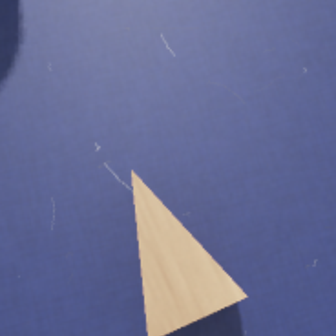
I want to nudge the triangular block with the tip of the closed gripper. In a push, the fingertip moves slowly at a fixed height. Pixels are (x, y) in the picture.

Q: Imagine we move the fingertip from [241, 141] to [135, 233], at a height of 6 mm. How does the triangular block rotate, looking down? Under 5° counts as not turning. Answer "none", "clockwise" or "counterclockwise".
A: counterclockwise
